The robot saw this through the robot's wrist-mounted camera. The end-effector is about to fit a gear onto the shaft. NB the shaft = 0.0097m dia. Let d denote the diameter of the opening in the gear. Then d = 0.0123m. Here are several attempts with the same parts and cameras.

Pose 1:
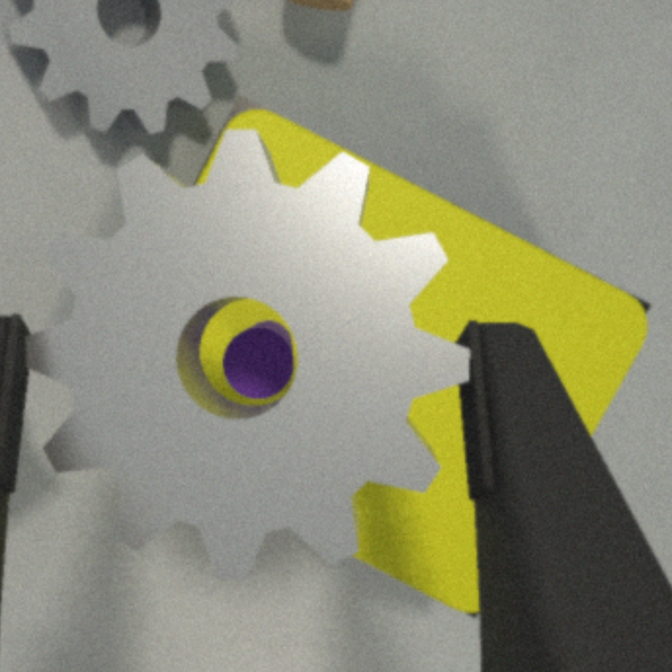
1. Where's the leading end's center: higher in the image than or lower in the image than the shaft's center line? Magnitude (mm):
Higher, 2.5 mm
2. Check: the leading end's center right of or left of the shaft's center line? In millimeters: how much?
0.0 mm
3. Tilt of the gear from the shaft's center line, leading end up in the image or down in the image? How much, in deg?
Down, 0.3°
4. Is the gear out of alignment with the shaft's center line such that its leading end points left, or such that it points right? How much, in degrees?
Right, 5.3°

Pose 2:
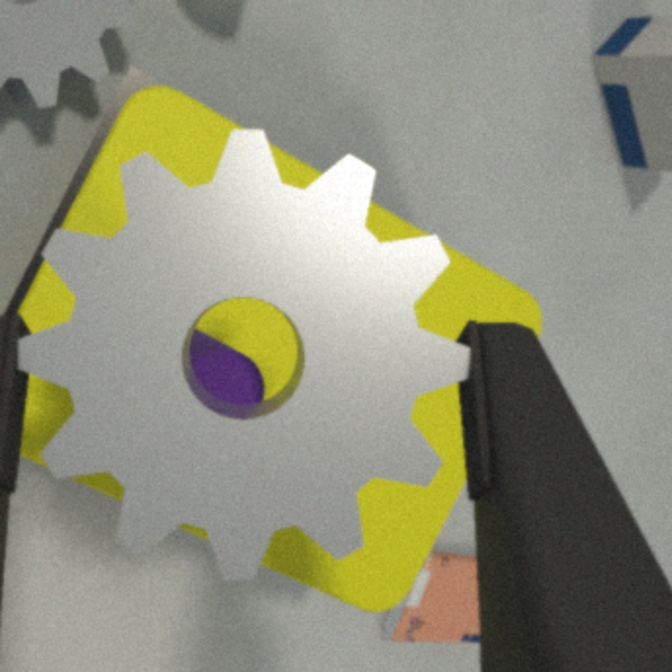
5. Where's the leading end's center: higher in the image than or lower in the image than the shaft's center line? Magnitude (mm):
Higher, 5.1 mm
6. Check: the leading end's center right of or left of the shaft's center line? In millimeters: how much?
Right, 1.3 mm
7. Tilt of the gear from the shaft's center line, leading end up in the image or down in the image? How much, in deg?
Down, 2.5°
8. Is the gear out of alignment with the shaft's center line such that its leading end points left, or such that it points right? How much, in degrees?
Right, 11.1°

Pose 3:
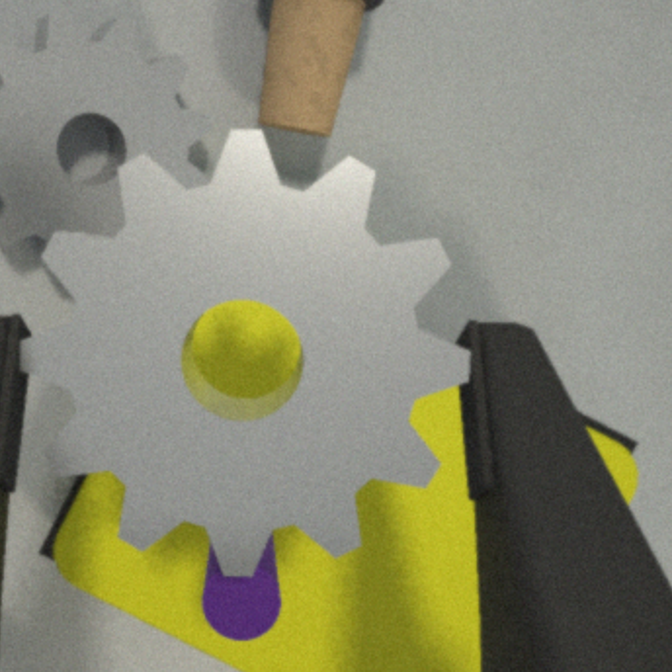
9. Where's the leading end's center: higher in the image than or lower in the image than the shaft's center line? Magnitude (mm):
Higher, 31.6 mm
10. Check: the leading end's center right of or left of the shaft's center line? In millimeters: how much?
Right, 0.5 mm
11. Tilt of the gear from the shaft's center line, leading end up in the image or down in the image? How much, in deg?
Up, 4.1°
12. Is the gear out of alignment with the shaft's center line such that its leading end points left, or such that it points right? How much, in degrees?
Right, 2.1°

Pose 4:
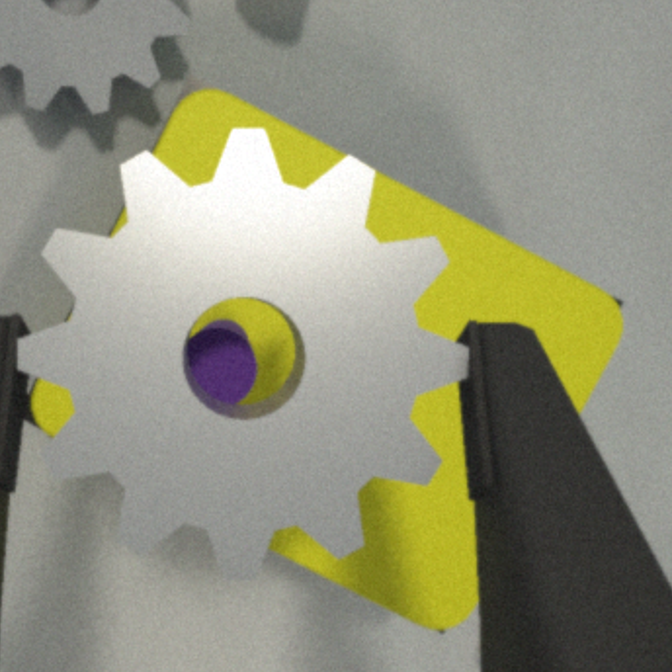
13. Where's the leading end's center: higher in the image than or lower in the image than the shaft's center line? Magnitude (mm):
Higher, 2.3 mm
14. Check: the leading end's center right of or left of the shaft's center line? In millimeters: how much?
Right, 2.9 mm
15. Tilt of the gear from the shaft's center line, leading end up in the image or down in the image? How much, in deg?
0.0°
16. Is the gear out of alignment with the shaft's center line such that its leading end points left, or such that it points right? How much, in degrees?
Left, 0.9°

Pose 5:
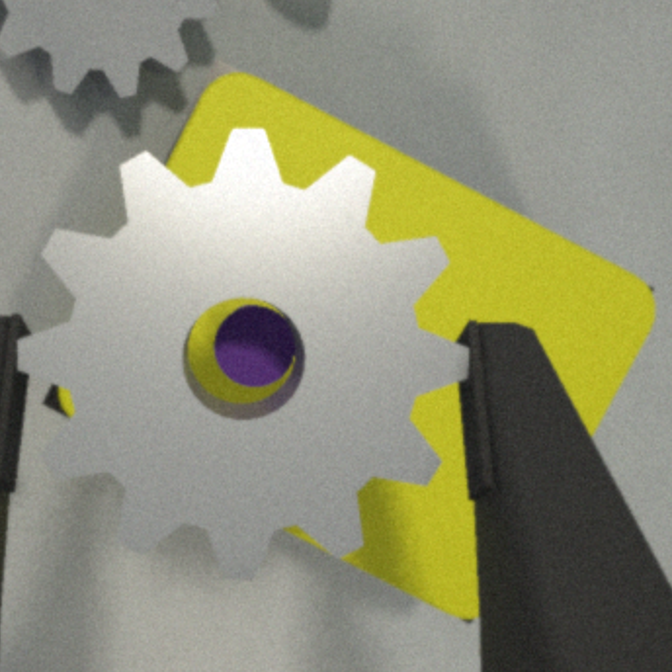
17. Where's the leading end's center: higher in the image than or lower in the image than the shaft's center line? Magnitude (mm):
Lower, 0.3 mm
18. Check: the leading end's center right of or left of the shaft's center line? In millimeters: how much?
Left, 1.5 mm
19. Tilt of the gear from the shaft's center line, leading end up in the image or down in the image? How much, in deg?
Up, 0.8°
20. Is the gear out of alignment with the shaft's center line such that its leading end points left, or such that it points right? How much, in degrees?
Left, 1.1°

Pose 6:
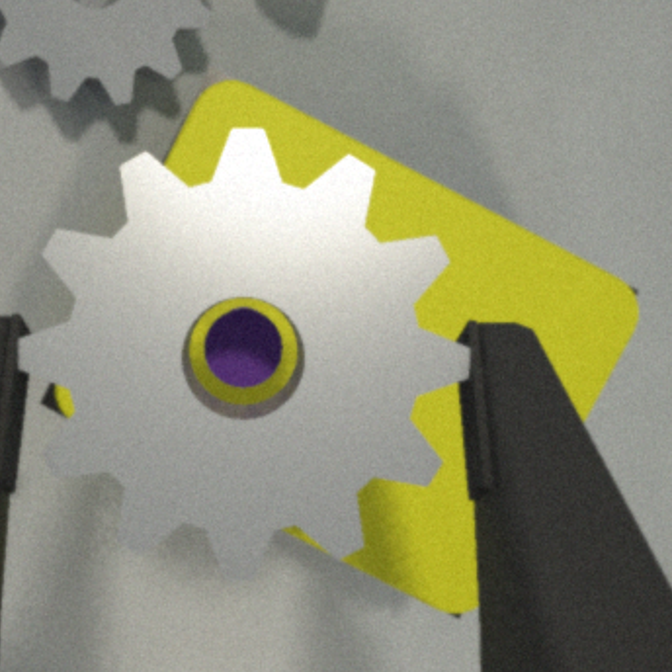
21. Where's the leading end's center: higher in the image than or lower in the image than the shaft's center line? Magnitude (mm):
0.0 mm
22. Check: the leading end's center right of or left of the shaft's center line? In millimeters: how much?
0.0 mm
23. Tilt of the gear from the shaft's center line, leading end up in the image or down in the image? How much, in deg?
0.0°
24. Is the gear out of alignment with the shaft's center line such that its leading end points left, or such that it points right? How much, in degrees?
0.0°

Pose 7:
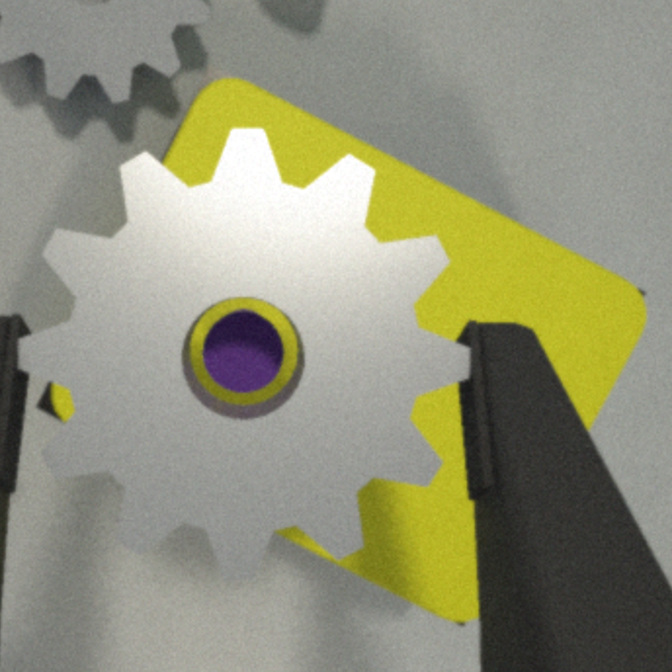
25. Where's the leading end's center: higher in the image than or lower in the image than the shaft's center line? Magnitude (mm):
Higher, 0.3 mm
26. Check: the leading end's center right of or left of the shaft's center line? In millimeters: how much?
Right, 0.1 mm
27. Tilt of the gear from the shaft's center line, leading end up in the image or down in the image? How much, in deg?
0.0°
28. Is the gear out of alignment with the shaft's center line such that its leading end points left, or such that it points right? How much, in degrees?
Right, 0.3°

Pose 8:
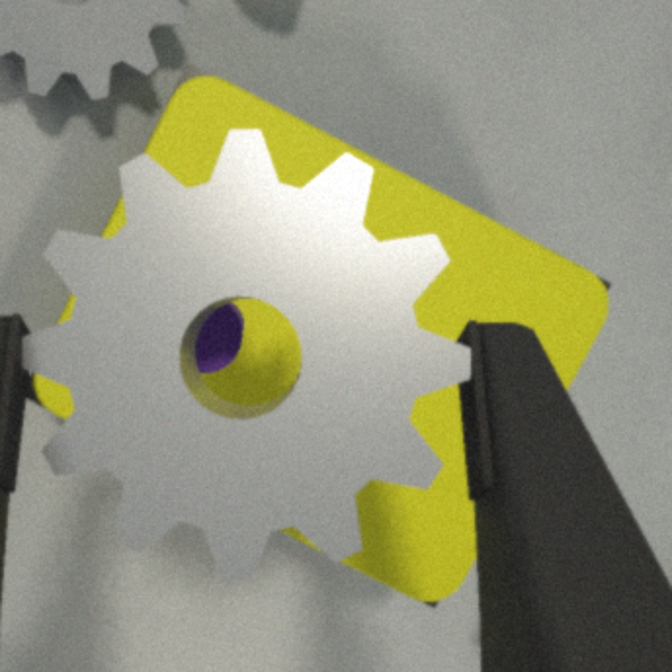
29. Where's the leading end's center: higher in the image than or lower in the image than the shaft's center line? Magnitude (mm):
Lower, 1.7 mm
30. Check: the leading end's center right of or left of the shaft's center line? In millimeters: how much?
Right, 5.6 mm
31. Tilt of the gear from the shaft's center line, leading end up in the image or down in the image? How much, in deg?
Down, 0.7°
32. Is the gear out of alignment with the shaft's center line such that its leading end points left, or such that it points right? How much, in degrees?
Right, 4.1°
